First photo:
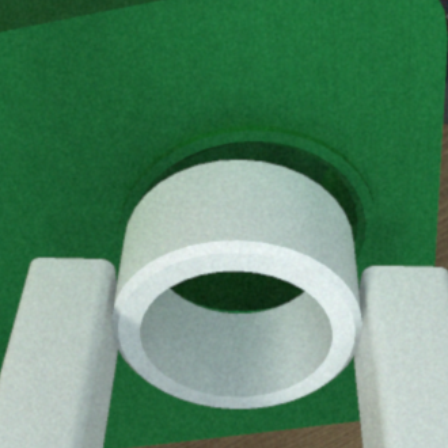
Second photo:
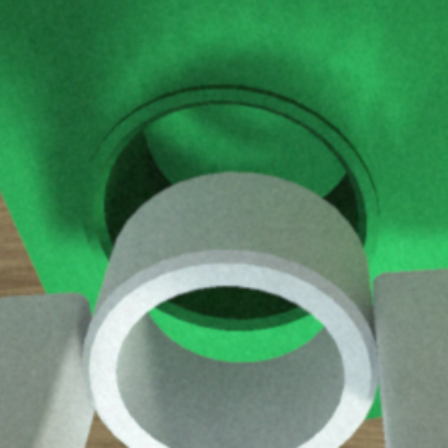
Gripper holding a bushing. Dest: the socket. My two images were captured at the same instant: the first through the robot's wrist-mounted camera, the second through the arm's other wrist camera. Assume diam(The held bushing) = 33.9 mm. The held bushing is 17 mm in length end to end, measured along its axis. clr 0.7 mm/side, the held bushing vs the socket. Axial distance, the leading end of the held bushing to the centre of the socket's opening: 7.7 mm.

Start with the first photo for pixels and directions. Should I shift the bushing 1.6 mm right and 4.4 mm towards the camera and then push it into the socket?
No. That move goes the wrong way. Swing the bushing's rear end 3° right, pivoting on its leading end. Move the bushing 1.6 mm right and 4.4 mm away from the camera. Then push it straight in.
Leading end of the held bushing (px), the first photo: (238, 254)
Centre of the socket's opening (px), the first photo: (247, 241)
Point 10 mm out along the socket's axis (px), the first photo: (250, 285)
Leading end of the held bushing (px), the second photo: (239, 284)
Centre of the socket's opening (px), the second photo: (229, 222)
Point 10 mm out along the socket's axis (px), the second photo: (219, 269)
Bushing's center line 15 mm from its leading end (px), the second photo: (231, 367)
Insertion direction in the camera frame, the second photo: [0.05, -0.40, 0.92]
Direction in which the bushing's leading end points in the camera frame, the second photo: [0.00, -0.39, 0.92]
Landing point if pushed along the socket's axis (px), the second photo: (246, 248)
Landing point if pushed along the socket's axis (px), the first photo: (236, 220)
